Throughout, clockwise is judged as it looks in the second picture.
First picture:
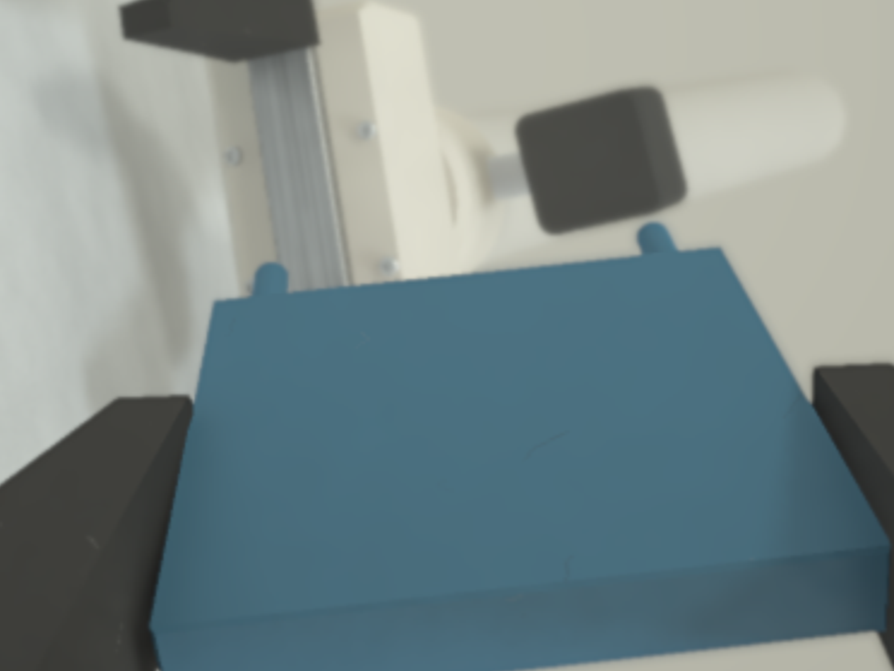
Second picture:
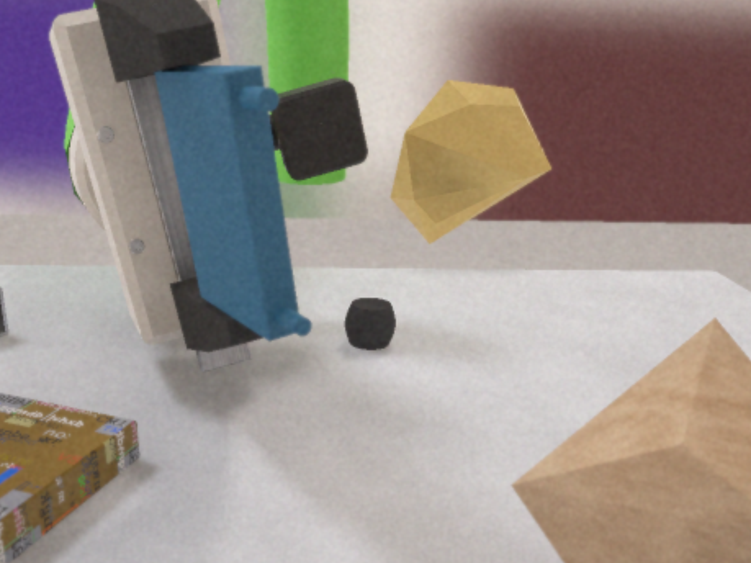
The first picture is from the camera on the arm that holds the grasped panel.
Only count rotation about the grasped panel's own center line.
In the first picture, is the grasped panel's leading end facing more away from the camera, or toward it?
away
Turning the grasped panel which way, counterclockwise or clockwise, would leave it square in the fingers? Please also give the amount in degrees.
counterclockwise, 1 deg
